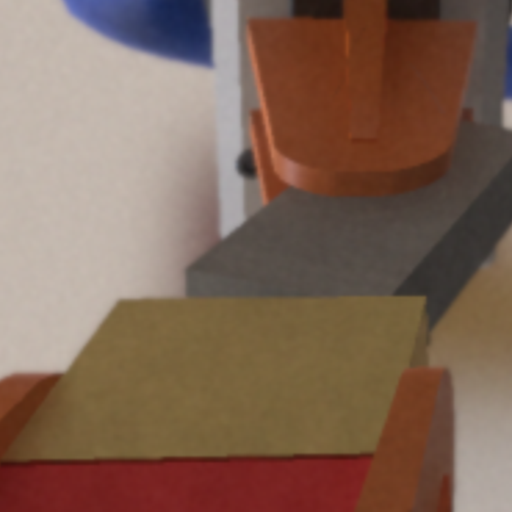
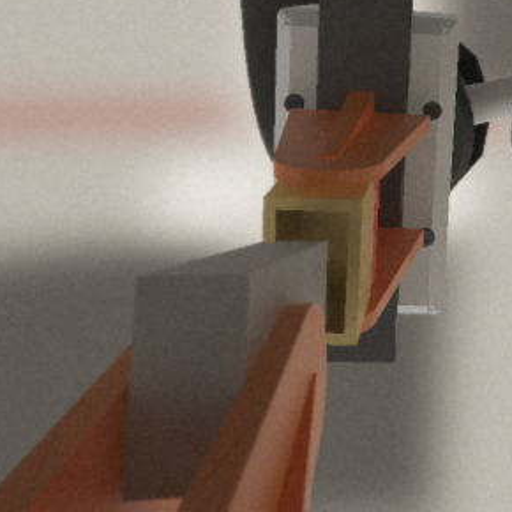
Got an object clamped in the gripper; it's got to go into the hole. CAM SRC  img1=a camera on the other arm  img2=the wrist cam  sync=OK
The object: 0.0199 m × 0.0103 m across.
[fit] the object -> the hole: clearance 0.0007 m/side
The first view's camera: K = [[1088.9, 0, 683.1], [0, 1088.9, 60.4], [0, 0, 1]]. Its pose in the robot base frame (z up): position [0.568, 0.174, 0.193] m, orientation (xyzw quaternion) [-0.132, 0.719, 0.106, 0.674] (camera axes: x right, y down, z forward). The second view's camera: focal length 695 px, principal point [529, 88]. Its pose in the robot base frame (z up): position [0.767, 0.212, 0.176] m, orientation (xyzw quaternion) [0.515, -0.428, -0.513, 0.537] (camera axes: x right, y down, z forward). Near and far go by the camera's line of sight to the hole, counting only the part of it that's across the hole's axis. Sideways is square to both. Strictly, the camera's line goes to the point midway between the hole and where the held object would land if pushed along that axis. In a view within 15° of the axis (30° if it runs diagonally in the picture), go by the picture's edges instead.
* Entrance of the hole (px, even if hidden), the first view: [281, 375]
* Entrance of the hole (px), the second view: [310, 272]
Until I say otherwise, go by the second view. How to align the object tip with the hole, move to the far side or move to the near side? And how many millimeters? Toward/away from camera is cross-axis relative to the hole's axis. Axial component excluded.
Near side, 2.4 mm
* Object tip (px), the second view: [291, 306]
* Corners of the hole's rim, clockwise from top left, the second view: [275, 209], [349, 212], [344, 333], [272, 332]
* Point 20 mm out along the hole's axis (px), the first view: [330, 261]
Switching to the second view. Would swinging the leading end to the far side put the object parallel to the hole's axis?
No
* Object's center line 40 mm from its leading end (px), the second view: [202, 372]
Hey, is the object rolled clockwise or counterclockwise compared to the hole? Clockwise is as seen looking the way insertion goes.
Counterclockwise
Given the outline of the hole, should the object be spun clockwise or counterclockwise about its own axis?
Clockwise
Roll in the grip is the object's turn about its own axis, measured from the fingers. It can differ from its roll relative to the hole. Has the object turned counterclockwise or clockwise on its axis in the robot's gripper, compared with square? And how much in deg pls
Counterclockwise, 0.2°
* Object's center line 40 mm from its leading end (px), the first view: [447, 167]
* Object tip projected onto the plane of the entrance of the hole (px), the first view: [258, 387]
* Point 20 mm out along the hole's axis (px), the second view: [281, 330]
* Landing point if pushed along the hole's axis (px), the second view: [303, 284]
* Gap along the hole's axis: 8.1 mm
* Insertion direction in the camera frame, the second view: [-0.11, -0.14, 0.98]
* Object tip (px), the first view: [281, 335]
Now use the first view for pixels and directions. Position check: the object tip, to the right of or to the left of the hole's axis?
Left
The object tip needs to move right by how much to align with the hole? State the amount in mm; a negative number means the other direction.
1.5
